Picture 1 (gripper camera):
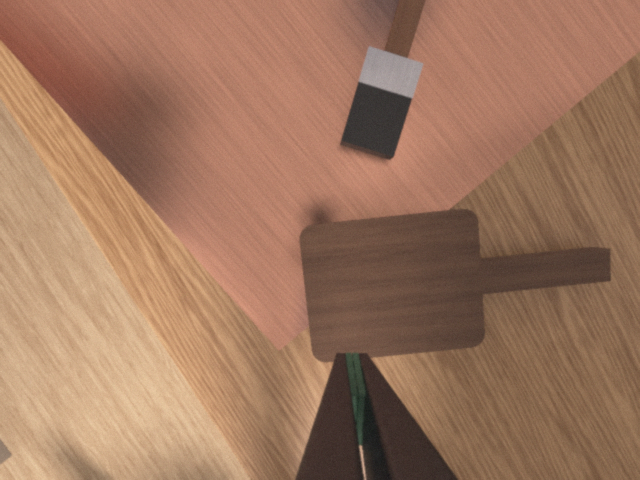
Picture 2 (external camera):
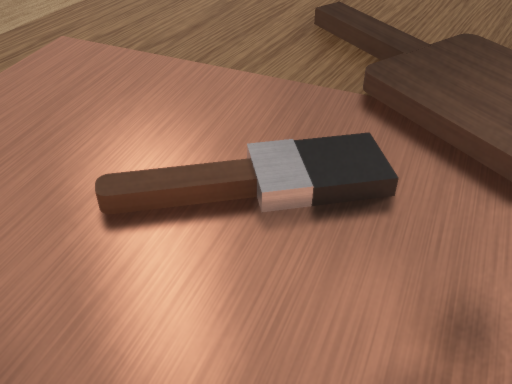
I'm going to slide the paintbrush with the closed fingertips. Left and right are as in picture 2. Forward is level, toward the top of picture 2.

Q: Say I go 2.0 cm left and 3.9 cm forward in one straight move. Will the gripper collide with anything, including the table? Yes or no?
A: No
